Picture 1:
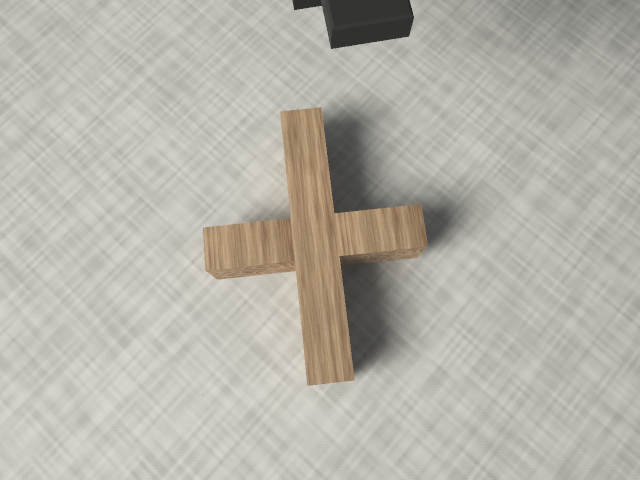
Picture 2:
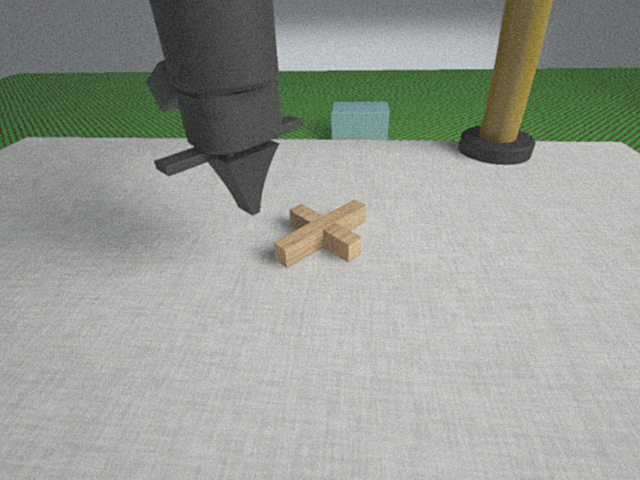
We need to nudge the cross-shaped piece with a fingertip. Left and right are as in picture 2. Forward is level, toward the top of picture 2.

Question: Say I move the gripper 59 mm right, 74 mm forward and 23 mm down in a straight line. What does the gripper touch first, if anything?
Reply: Nothing
